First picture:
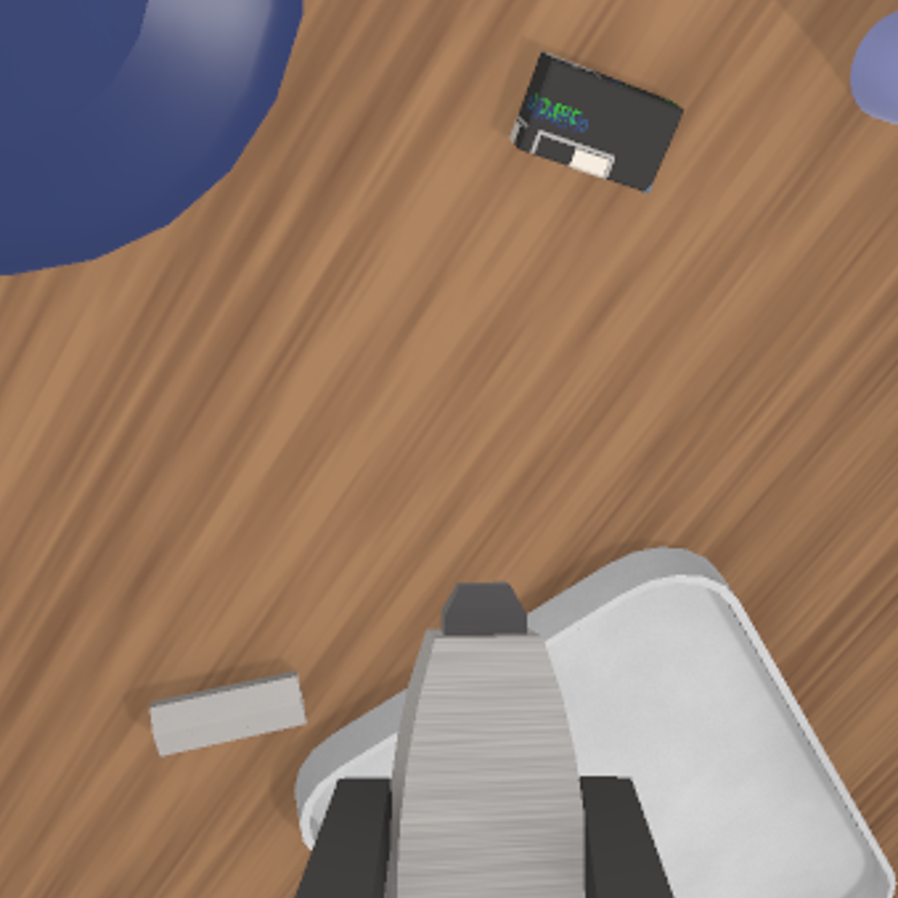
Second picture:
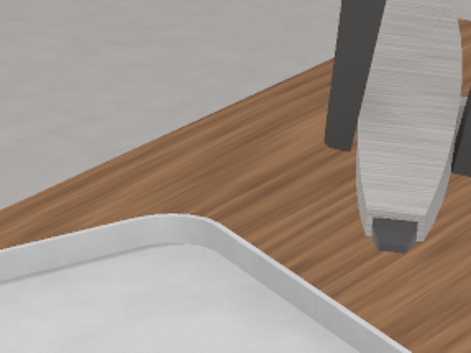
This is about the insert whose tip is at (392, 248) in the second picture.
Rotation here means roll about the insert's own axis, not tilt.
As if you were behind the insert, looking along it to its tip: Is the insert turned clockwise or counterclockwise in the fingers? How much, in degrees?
8.8° clockwise
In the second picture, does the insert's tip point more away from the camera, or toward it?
Toward
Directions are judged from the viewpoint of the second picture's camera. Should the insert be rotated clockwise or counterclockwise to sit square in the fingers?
Clockwise
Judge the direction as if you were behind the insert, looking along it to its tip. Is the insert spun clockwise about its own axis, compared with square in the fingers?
Yes
